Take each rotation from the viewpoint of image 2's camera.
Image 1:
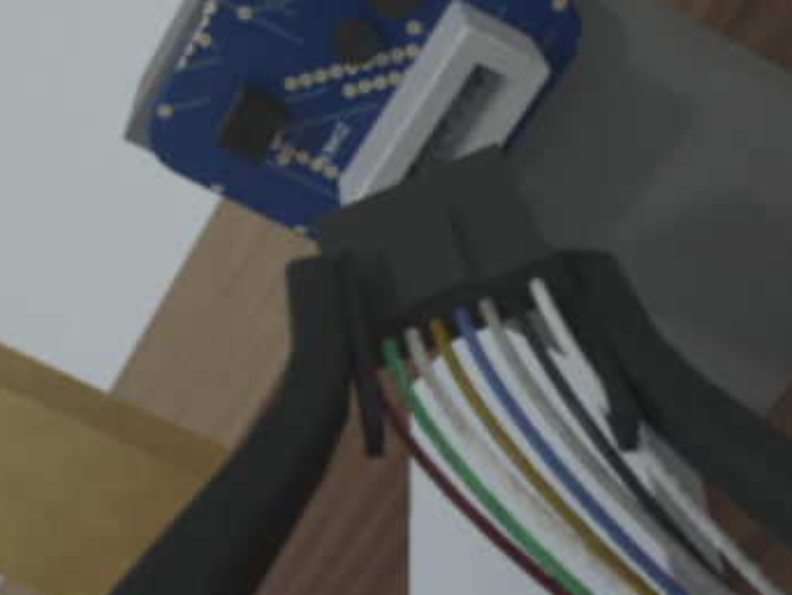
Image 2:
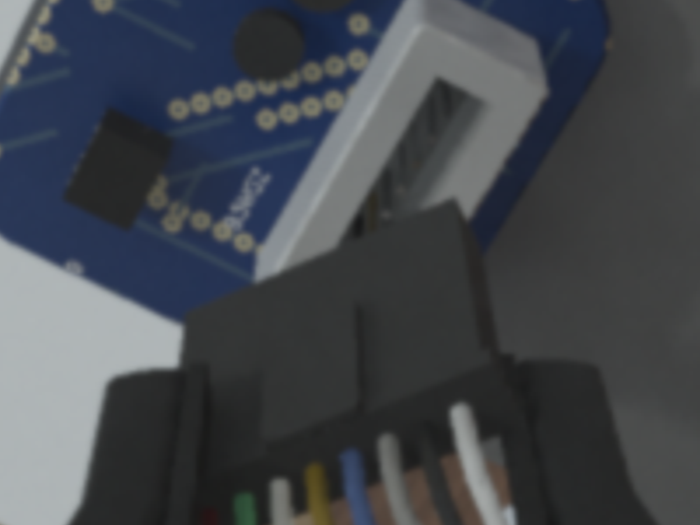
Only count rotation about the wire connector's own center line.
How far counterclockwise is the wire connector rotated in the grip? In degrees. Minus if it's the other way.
23.9

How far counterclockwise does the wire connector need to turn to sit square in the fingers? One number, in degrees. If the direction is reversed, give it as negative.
-23.9
